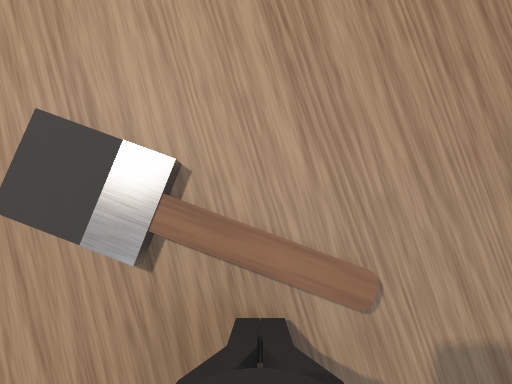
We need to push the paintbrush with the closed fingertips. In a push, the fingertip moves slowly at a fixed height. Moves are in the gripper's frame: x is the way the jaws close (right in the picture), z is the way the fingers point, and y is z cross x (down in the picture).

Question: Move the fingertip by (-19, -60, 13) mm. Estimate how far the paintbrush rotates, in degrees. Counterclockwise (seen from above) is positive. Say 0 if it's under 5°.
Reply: 24
